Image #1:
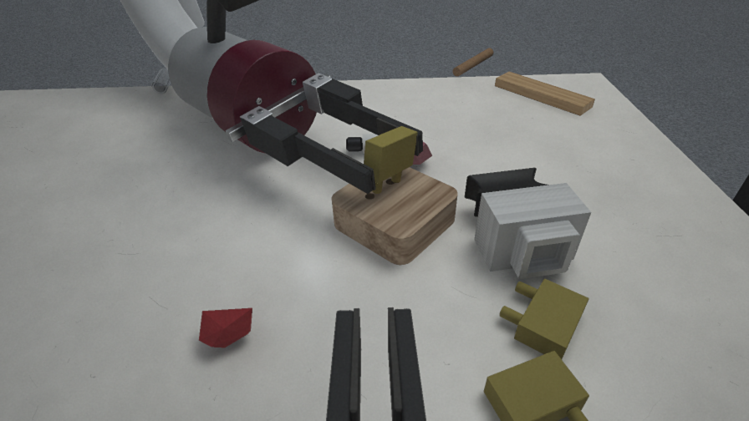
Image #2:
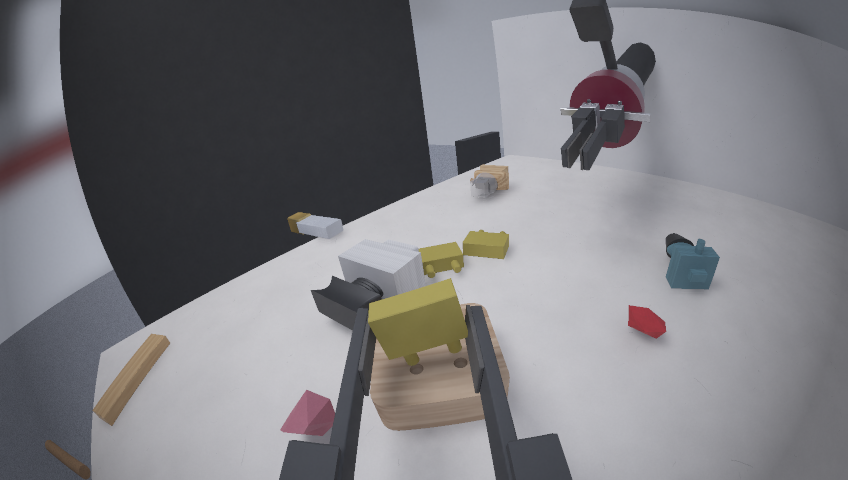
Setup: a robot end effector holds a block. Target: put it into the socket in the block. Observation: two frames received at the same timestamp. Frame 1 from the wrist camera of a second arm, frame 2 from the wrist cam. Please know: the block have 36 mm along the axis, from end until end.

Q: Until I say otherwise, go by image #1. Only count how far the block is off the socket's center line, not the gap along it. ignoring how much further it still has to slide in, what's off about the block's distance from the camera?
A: it's too close
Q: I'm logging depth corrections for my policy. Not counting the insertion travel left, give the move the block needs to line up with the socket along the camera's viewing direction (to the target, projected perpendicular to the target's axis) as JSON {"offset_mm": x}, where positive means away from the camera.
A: {"offset_mm": 1.9}
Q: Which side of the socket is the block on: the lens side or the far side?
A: the lens side
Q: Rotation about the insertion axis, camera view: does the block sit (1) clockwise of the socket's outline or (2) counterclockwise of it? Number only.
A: 2
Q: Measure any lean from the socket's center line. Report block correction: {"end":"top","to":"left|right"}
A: {"end":"top","to":"left"}
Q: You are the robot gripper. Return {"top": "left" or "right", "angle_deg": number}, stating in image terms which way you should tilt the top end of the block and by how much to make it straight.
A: {"top": "left", "angle_deg": 7}
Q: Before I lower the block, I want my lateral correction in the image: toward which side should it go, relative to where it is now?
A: The left.
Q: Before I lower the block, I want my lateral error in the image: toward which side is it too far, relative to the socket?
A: The right.
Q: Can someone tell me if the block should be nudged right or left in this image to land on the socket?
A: It should be nudged left.
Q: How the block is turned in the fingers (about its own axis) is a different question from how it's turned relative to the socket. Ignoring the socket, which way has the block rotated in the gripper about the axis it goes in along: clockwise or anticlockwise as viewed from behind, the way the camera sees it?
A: anticlockwise
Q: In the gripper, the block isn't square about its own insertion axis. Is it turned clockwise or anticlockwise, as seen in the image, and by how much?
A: anticlockwise, 5°
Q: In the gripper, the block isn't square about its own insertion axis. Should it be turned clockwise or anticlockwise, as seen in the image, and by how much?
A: clockwise, 5°
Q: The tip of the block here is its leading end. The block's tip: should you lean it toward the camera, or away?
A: away
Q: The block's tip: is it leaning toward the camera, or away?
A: toward
